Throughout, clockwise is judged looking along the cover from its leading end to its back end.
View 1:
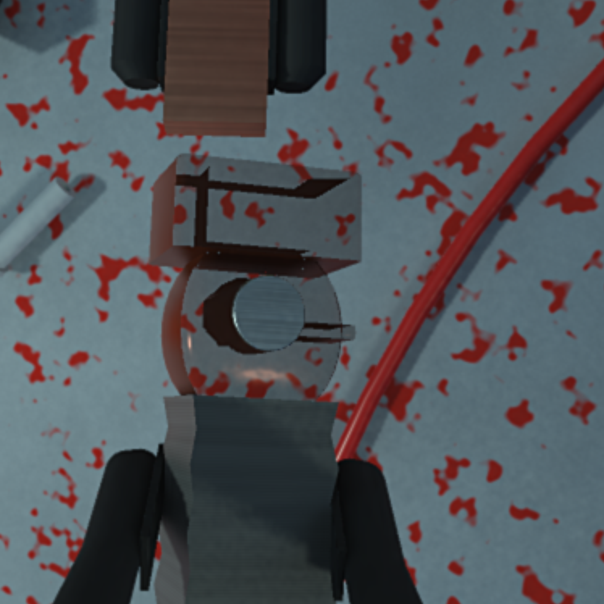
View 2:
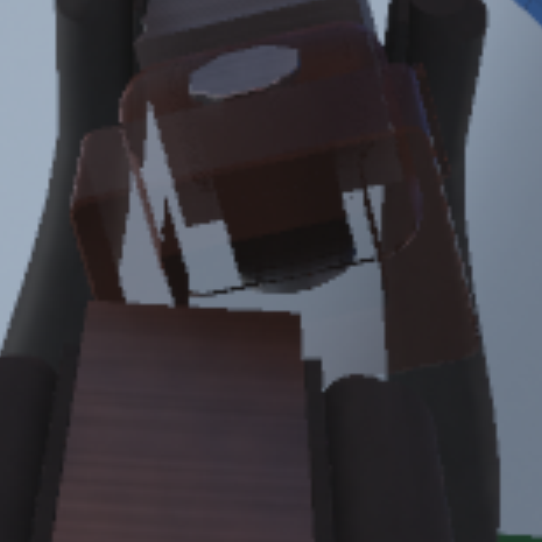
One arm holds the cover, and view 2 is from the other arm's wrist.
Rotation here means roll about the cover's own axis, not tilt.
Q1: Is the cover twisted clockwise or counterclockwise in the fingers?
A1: Counterclockwise
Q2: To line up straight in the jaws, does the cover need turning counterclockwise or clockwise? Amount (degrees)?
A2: Clockwise, 17°
